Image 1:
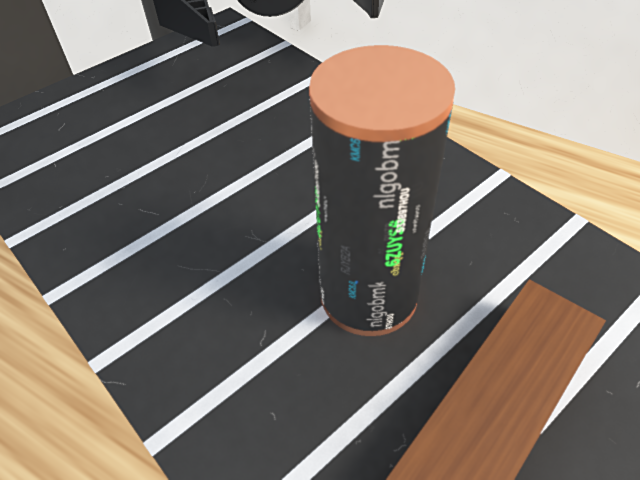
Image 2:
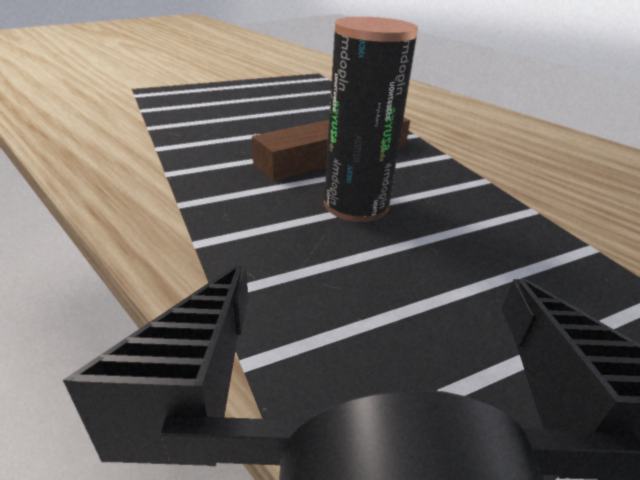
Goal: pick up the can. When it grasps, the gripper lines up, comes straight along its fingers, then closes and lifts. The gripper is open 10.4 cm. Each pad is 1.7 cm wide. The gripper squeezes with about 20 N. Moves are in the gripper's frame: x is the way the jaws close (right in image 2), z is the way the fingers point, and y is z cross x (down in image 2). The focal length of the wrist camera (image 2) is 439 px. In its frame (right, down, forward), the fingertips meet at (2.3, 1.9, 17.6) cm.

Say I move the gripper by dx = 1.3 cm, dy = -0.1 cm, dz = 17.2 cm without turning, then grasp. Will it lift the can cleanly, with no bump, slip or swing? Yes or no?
Yes

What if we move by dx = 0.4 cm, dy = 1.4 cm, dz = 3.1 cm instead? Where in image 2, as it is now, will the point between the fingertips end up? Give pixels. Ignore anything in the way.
(377, 268)

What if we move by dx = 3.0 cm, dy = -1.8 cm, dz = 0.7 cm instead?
(459, 245)

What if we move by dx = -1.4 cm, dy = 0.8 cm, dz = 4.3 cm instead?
(339, 240)

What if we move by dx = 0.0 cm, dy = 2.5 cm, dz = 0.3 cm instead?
(370, 326)

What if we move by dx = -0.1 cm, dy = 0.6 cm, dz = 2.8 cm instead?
(368, 256)

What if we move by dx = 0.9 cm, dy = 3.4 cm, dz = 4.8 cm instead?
(378, 277)

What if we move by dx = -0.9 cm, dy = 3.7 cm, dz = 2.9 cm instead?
(345, 304)
